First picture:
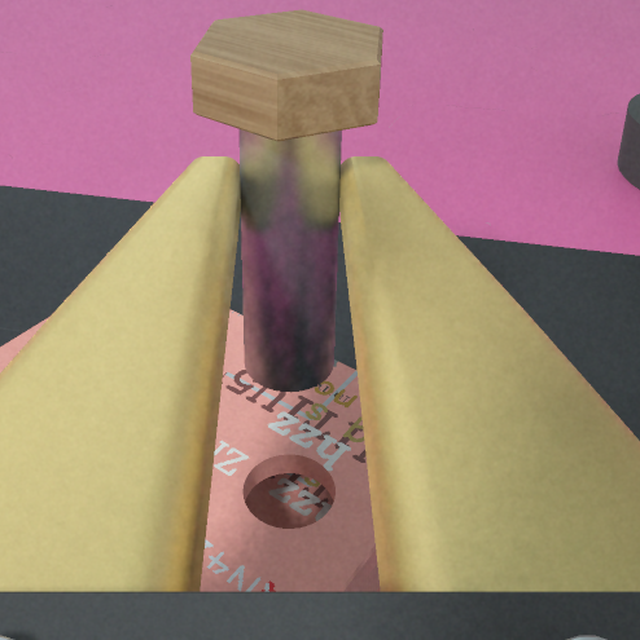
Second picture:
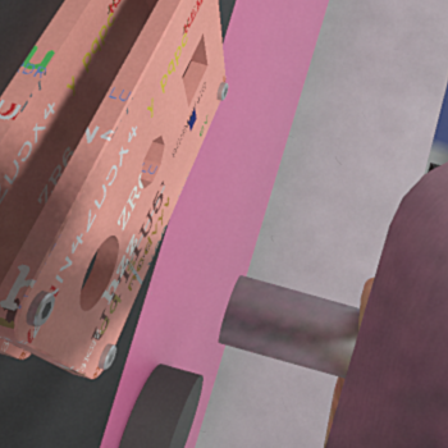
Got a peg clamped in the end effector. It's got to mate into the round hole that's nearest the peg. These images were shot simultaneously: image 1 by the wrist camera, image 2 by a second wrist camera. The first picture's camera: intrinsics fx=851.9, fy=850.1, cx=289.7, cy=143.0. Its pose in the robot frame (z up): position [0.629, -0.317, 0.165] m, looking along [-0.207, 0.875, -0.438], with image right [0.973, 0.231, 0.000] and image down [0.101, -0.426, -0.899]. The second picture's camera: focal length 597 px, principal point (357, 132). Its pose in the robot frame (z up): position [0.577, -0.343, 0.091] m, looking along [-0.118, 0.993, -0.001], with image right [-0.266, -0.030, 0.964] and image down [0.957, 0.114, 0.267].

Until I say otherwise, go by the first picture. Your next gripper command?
It's lined up and straight, so slide it straight in.
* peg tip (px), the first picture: (289, 360)
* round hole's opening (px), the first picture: (289, 489)
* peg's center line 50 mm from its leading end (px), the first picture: (290, 63)
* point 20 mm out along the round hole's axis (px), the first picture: (289, 401)
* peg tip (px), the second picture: (230, 308)
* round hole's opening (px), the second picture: (100, 272)
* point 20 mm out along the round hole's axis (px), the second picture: (192, 298)
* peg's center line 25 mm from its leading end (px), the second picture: (345, 340)
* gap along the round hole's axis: 28.1 mm
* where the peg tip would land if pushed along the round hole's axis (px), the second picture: (100, 272)
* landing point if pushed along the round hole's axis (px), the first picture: (289, 488)
